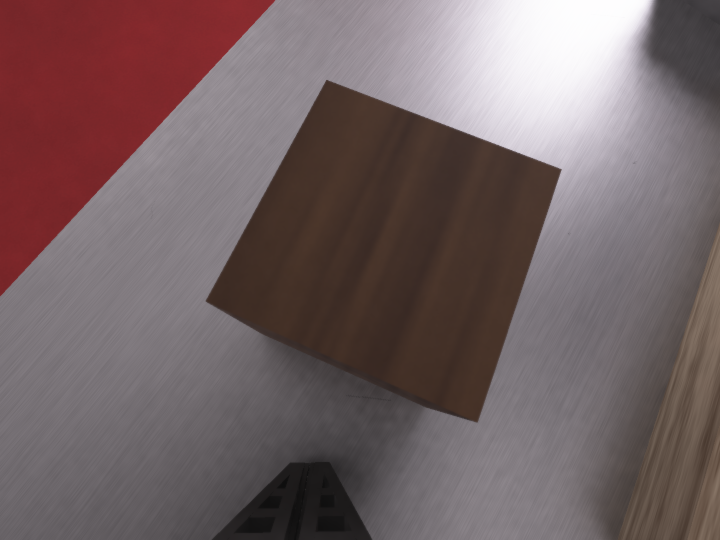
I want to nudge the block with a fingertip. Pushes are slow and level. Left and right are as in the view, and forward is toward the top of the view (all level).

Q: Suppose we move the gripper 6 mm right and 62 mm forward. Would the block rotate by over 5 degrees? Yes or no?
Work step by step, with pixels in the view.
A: The push goes from [310, 472] to [334, 267].
In the view, it goes mostly up.
The center of mass is at [383, 267]. Projected to the push's height, it's at [379, 283].
The push's line passes left of the center of mass.
Pushing up, left of the center of mass, turns it clockwise.
Answer: Yes
